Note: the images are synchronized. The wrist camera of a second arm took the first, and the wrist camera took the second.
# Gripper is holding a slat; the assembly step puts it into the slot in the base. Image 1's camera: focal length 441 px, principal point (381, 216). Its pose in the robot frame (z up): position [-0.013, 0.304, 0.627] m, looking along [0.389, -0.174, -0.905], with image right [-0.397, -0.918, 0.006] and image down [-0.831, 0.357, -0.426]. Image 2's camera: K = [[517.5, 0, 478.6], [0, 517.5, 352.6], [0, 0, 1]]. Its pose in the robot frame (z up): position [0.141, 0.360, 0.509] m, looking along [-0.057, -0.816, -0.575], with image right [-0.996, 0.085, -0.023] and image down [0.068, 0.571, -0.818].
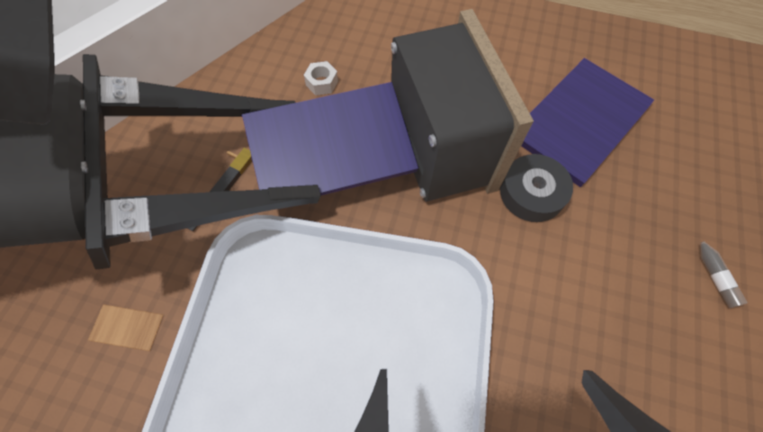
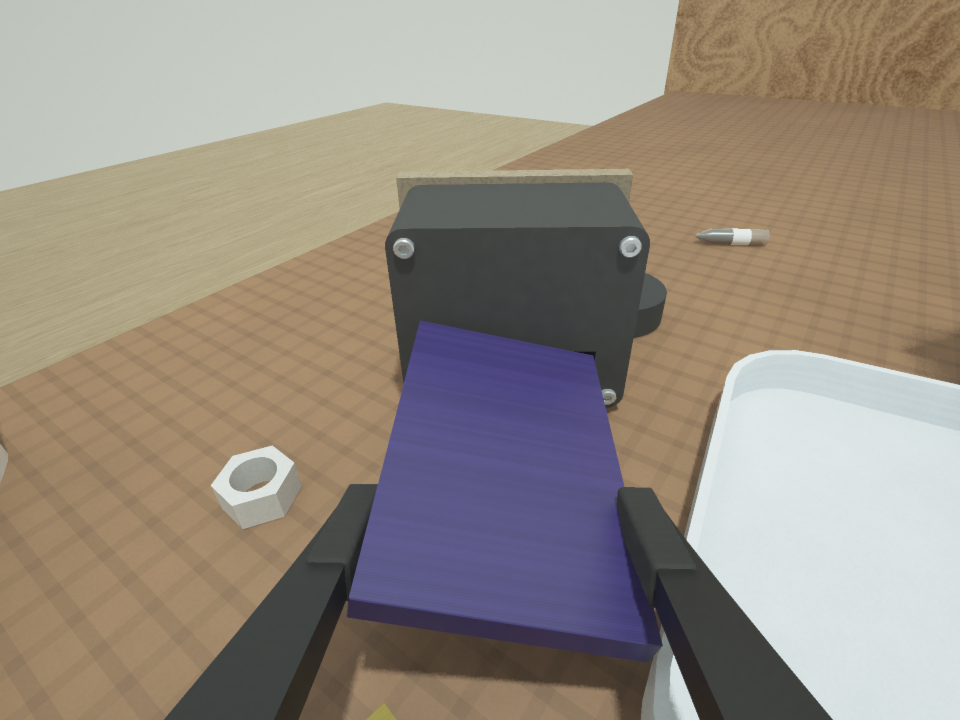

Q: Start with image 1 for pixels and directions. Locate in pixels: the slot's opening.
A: (408, 134)

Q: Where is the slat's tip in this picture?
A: (404, 126)

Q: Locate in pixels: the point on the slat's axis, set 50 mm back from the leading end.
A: (319, 146)

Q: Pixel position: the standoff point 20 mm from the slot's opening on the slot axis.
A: (375, 142)

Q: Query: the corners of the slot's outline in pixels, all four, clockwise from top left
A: (394, 95), (423, 169), (422, 175), (394, 102)

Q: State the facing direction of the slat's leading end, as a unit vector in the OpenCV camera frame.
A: [0.96, -0.25, 0.12]

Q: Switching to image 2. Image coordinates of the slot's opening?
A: (508, 360)

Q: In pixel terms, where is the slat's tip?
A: (505, 346)

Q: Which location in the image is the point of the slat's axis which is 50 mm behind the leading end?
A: (505, 468)

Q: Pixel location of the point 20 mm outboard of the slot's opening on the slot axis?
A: (509, 400)

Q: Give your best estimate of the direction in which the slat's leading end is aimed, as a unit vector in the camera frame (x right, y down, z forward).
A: [0.04, -0.57, 0.82]

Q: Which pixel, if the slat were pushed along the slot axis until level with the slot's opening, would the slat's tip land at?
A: (505, 341)

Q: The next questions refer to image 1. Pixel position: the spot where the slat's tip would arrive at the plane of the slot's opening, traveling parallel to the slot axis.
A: (408, 125)

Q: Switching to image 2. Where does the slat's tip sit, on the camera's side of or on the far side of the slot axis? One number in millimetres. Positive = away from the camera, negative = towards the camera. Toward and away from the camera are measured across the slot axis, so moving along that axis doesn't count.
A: -7.2

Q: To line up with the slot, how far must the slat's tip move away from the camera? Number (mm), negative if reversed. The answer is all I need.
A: +7.2

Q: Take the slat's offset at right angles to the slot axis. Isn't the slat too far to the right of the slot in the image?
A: No

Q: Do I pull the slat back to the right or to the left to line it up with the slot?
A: right

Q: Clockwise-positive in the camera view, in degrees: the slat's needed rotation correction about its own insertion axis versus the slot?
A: -13°

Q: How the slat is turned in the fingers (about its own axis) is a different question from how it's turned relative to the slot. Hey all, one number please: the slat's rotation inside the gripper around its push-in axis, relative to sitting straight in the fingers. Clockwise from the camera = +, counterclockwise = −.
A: 13°
